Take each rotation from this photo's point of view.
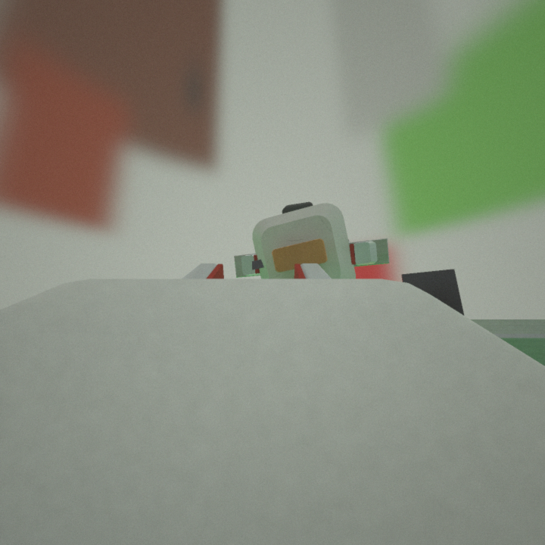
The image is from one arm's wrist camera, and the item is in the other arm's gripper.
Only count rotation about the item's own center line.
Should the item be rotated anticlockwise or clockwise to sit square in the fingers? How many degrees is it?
6° clockwise
